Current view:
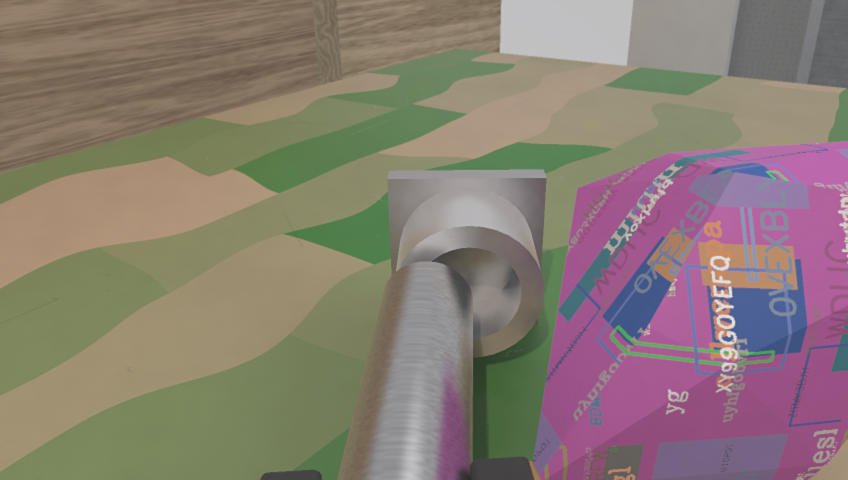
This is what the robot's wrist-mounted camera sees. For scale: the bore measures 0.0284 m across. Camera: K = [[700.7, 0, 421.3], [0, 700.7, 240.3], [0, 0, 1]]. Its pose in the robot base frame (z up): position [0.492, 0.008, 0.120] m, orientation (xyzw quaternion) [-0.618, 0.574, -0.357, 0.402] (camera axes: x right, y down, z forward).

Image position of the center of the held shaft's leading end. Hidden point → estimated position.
(428, 298)
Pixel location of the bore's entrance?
(468, 294)
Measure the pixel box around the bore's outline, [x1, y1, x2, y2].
[416, 248, 521, 338]
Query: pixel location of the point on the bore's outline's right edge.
(521, 294)
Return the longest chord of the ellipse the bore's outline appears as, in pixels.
105
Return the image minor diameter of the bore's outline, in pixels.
91
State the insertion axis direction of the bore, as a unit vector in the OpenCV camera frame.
[0.03, -0.42, 0.91]
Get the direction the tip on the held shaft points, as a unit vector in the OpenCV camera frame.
[0.07, -0.42, 0.90]
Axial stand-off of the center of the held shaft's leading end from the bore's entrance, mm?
2.1 mm
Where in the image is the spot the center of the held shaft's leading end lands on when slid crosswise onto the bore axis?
(468, 298)
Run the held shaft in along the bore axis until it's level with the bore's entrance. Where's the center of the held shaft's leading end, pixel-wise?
(428, 294)
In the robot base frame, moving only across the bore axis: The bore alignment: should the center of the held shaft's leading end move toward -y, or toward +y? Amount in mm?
10.9 mm -y
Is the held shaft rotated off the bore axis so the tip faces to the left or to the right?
Right
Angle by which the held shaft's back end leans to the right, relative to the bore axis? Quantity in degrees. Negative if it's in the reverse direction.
-2
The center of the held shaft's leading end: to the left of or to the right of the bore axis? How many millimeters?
10.9 mm left
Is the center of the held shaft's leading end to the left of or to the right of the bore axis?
Left
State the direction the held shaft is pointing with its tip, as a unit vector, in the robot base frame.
[1.00, 0.02, 0.00]
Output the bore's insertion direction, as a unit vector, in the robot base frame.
[1.00, 0.05, 0.00]
